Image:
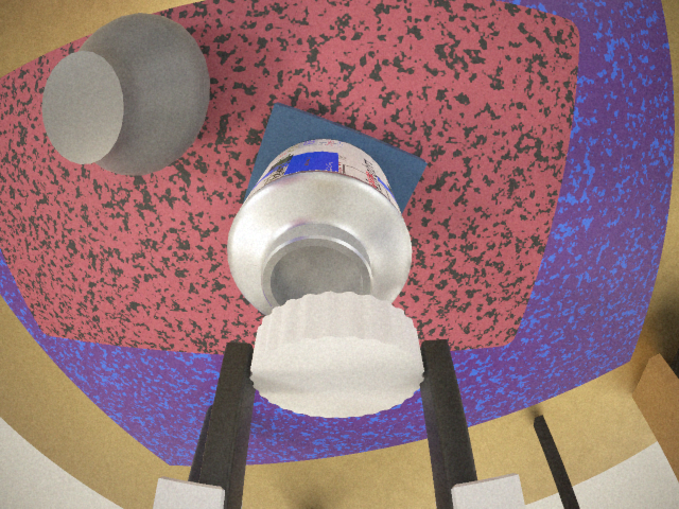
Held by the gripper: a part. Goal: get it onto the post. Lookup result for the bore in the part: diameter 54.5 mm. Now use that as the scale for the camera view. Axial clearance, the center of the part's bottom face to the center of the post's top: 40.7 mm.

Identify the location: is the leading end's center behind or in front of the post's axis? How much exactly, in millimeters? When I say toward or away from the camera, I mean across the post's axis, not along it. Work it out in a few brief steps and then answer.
Leading end at (336, 345), post at (316, 286)
Gap along the axis ≈ 40.7 mm
Pushed straight on, it lands at (337, 283)
Its miss has a component of 4.4 px toward the viewer
Scale that way ≈ 1.72 px/mm
Offset = 4.4 / 1.72 = 2.6 mm
So: 2.6 mm in front
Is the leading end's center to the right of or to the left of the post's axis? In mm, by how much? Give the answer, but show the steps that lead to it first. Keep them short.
Leading end at (336, 345), post at (316, 286)
Gap along the axis ≈ 40.7 mm
Pushed straight on, it lands at (337, 283)
Its miss has a component of 20.5 px to the right
Scale that way ≈ 2.12 px/mm
Offset = 20.5 / 2.12 = 9.7 mm
So: 9.7 mm right
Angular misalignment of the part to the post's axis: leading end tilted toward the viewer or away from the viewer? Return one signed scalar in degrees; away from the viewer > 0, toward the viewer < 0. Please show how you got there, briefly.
If it were straight, the part would be seen about 46° from end-on
It's seen about 56° from end-on
Its back end leans 56 - 46 = 10° away from the viewer, so its leading end points toward the viewer
So: -10
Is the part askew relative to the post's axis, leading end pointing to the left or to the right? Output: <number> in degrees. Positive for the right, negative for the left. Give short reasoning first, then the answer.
Leading end at (336, 345)
10 mm back along its center line: (337, 368)
If it were straight, that would be at (336, 366)
The difference has a component of 0.4 px to the right
At about 2.82 px/mm, that's 0.4 / 2.82 = 0.1 mm
Its back end leans asin(0.1 / 10) = 1° that way, so its leading end points to the left
So: -1
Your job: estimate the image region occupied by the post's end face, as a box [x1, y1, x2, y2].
[262, 238, 370, 326]
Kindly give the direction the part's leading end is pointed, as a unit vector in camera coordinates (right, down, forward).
[-0.01, -0.65, 0.76]
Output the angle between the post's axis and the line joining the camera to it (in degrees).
36
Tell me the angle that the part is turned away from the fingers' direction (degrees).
0
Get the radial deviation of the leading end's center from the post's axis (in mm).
10.0
